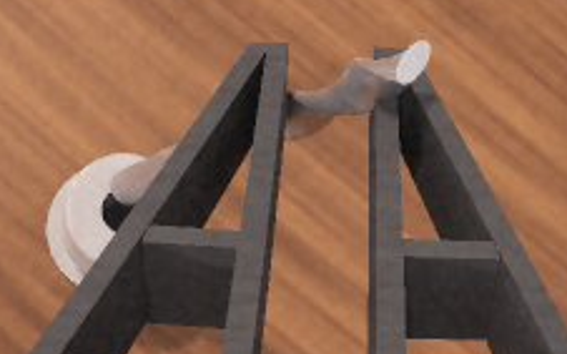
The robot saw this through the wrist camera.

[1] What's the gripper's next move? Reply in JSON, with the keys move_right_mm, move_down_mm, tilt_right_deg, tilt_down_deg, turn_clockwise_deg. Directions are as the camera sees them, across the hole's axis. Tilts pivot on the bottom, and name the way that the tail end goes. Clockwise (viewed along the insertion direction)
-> {"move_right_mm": 0.1, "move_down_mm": 2.7, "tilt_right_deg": -15, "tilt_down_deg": -1, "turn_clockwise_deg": 0}
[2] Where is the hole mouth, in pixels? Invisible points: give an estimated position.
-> (125, 210)
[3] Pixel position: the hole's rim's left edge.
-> (101, 209)
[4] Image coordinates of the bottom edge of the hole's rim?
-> (125, 234)
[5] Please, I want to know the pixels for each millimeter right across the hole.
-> 8.0
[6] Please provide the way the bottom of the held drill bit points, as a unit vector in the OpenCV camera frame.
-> [-0.41, 0.32, 0.85]
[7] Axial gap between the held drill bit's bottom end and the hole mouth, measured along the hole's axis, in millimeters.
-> Hard to tell when looking along the axis: probably 0 to 7 mm. A side view would settle it.
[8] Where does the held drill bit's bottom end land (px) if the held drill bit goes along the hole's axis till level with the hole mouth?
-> (125, 190)
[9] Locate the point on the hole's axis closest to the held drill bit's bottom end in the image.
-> (126, 208)
